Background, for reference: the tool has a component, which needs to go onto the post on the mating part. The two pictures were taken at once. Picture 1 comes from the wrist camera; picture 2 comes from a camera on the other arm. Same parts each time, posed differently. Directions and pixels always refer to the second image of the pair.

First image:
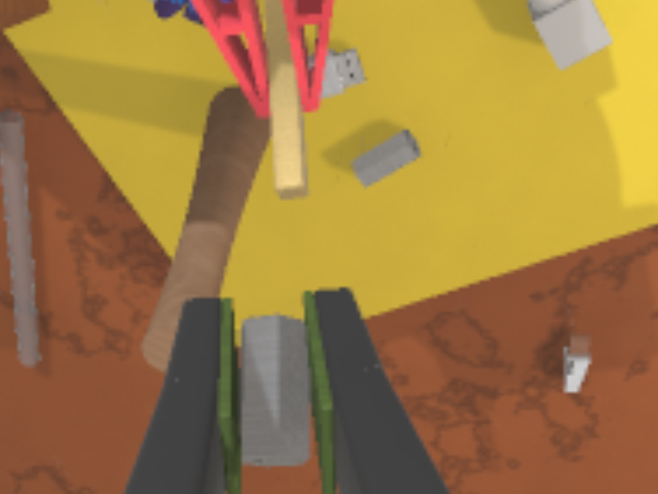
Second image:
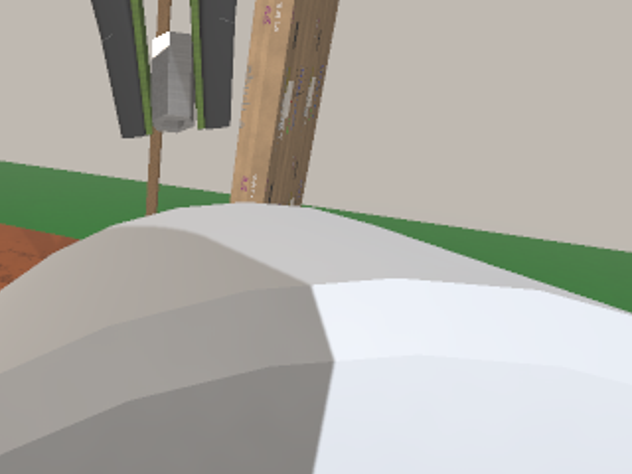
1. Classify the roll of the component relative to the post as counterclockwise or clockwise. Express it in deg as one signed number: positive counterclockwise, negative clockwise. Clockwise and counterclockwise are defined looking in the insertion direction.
9
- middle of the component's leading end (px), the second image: (172, 124)
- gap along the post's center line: 29.3 mm

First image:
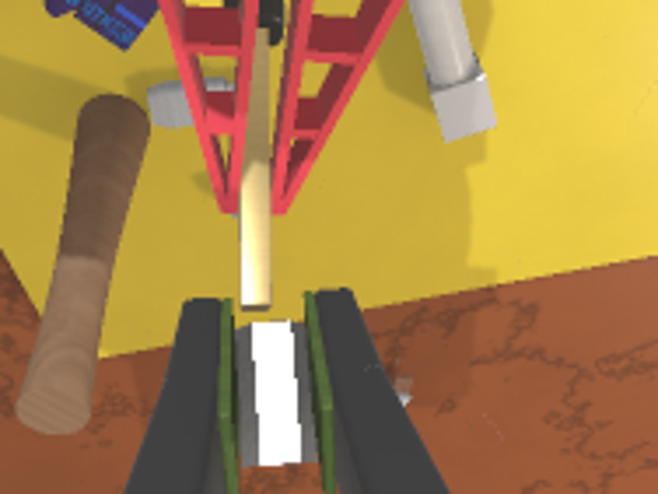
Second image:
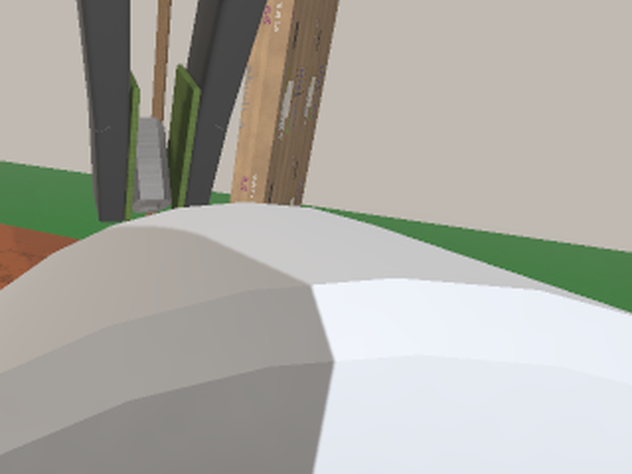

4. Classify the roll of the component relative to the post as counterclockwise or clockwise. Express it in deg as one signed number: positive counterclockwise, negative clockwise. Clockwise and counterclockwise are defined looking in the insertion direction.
2
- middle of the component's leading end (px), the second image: (149, 206)
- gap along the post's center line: 3.7 mm

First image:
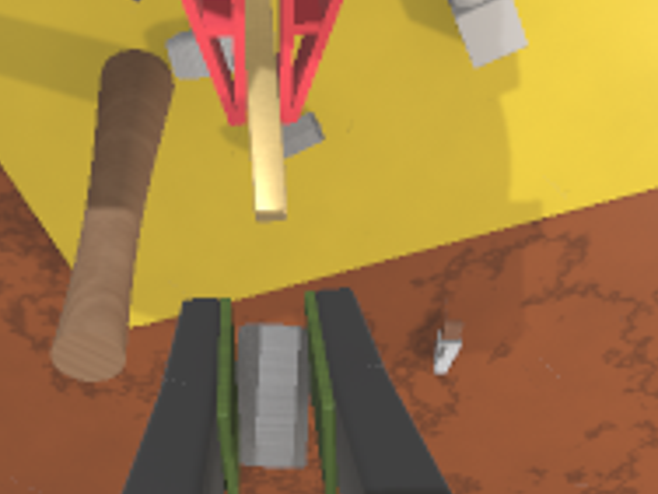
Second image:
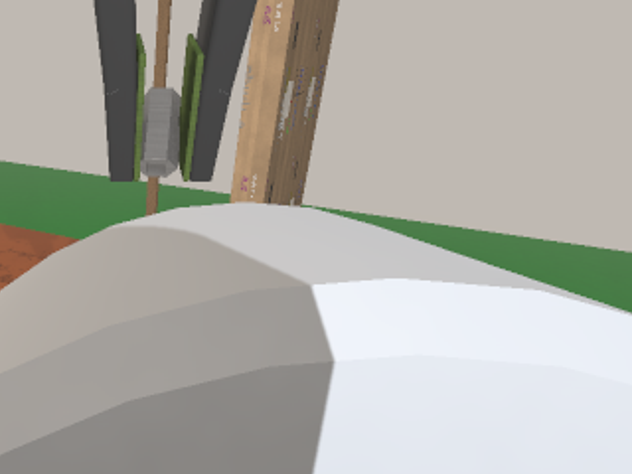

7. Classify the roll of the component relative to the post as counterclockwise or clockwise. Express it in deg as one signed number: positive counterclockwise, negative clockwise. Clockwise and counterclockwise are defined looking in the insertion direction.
-8
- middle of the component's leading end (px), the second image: (155, 168)
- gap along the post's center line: 20.0 mm
